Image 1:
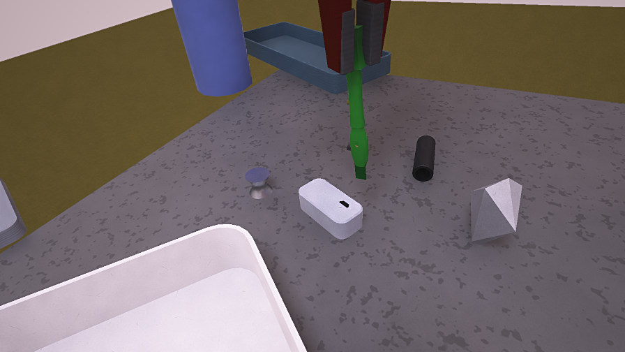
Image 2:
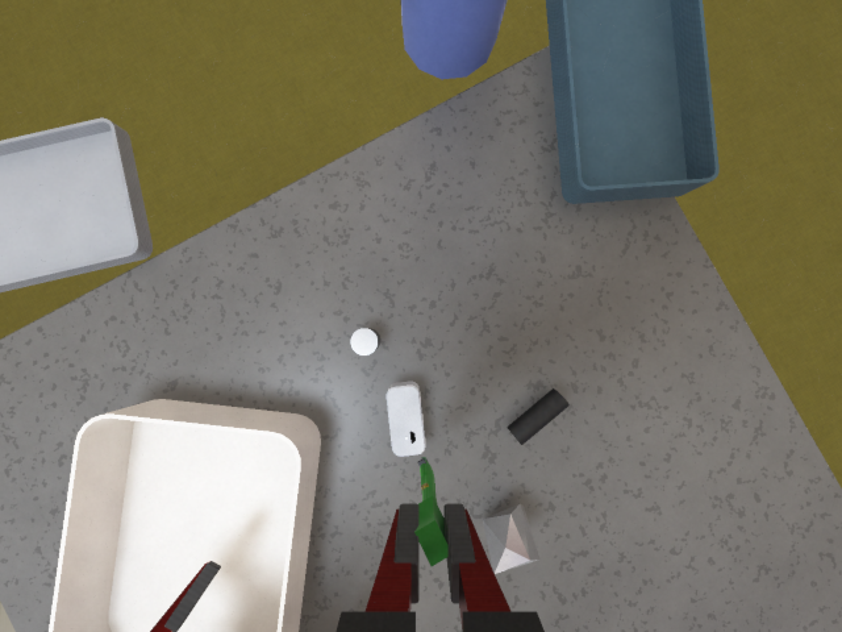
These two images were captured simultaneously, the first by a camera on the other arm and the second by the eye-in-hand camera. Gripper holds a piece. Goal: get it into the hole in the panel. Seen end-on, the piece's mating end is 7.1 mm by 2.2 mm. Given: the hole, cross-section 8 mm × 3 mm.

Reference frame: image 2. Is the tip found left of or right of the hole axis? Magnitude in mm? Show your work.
Tip at (426, 461), hole at (412, 437)
Gap along the axis ≈ 21.7 mm
Pushed straight in, it lands at (425, 447)
Its miss has a component of 12.6 px right
Scale that way ≈ 1.47 px/mm
Offset = 12.6 / 1.47 = 8.6 mm
Answer: 8.6 mm right
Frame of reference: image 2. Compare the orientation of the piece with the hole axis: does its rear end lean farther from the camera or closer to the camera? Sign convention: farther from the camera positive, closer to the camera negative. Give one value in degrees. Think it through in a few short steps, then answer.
Tip at (426, 461)
50 mm back along its center line: (429, 495)
If it were straight, that would be at (428, 511)
The difference has a component of 15.1 px closer to the camera
At about 2.27 px/mm, that's 15.1 / 2.27 = 6.7 mm
Its rear end leans asin(6.7 / 50) = 8° that way, so its tip points farther from the camera
Answer: -8
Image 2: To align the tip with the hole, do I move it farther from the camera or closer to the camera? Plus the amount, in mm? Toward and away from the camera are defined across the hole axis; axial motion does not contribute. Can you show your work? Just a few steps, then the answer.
Image 2: tip at (426, 461), hole at (412, 437)
Image 1: tip at (361, 178), hole at (344, 203)
Let g be the gap along the axis, d the offset away from image 2's camera, and s the offset to the right in image 2
s ≈ 8.6 mm
In image 2 it looks 13.1 mm out along the axis: 0.34 g + 0.94 d - 0.05 s = 13.1
In image 1 it looks 15.6 mm out along the axis: 0.73 g - 0.56 d + 0.4 s = 15.6
Solving: g = 21.7 mm, d = 6.6 mm
Answer: 6.6 mm closer
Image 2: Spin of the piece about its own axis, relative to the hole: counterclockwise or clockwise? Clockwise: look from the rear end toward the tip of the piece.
Counterclockwise
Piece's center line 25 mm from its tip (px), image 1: (358, 141)
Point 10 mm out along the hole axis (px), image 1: (344, 192)
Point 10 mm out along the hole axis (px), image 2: (412, 443)
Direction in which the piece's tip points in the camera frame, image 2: [-0.01, 0.16, 0.99]
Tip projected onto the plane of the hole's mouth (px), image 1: (361, 203)
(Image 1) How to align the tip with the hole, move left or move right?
Left
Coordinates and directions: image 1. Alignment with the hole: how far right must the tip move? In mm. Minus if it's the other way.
-10.8
